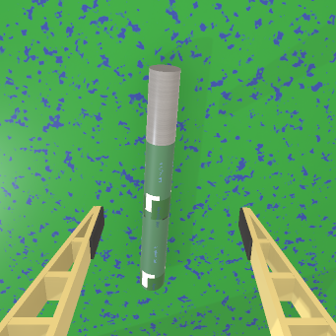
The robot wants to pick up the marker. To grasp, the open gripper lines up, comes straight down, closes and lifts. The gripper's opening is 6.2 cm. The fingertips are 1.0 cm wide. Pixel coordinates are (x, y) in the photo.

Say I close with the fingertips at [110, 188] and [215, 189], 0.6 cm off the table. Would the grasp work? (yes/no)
yes
